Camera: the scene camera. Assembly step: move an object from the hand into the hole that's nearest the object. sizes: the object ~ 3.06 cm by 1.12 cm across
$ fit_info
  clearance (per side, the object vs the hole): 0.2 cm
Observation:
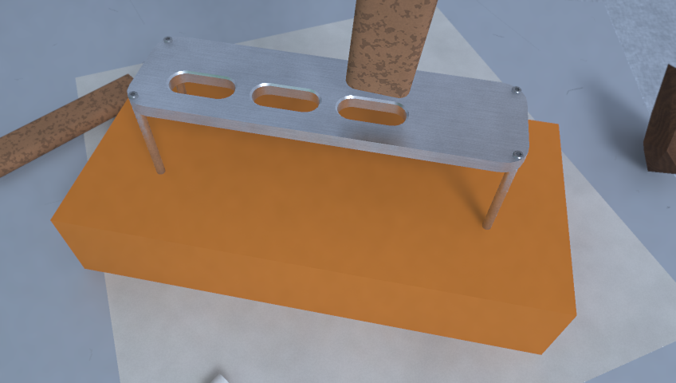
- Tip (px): [377, 84]
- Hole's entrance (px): [372, 110]
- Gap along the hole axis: 17.0 mm
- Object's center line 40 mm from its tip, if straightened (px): [386, 8]
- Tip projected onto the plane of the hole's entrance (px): [374, 110]
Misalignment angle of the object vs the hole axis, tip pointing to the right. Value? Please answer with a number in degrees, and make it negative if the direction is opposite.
-4
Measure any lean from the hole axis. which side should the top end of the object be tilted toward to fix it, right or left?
left
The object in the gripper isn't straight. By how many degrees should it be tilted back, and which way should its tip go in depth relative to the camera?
10°, tip toward the camera
